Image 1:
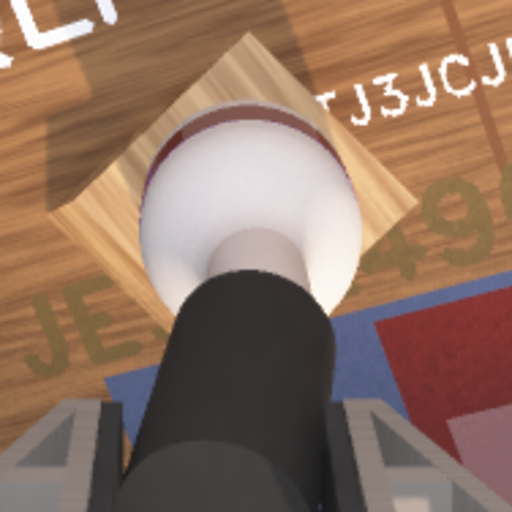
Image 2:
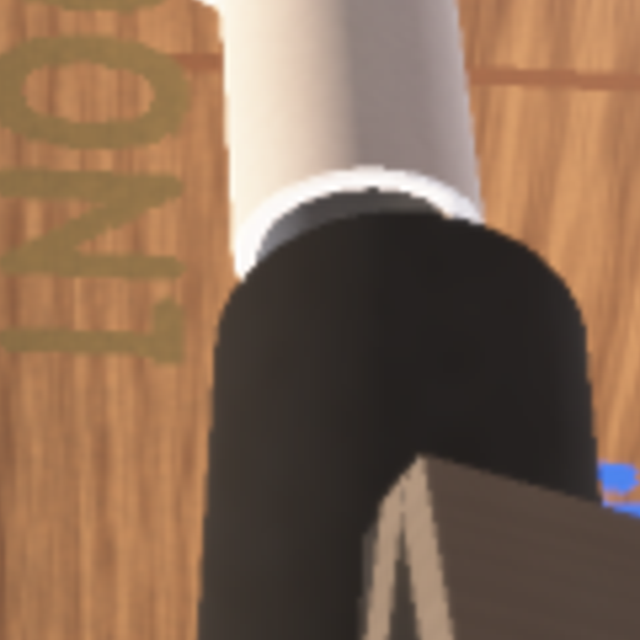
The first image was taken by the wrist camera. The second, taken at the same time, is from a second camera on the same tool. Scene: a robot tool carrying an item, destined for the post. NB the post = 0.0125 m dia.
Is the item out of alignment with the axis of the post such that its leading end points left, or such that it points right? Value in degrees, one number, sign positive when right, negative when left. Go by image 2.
3
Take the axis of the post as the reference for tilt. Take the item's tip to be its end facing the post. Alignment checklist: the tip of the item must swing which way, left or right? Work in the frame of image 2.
left
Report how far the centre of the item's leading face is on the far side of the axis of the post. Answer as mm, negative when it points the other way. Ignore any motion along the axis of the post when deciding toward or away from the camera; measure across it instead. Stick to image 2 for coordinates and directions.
-0.8
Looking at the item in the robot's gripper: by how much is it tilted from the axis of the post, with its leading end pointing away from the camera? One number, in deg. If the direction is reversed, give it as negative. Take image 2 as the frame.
12
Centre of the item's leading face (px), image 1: (254, 342)
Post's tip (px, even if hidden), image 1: (263, 328)
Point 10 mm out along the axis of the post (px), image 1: (268, 364)
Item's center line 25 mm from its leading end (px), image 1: (222, 486)
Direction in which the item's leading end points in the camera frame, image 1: [0.15, -0.26, 0.95]
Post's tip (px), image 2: (360, 253)
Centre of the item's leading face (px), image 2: (400, 350)
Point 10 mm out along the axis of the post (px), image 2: (375, 422)
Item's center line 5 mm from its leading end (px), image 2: (402, 423)
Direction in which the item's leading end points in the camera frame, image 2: [-0.01, -0.60, 0.80]
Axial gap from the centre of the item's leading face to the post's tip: 6.5 mm
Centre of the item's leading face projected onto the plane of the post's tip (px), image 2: (390, 241)
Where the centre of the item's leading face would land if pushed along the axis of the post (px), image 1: (251, 319)
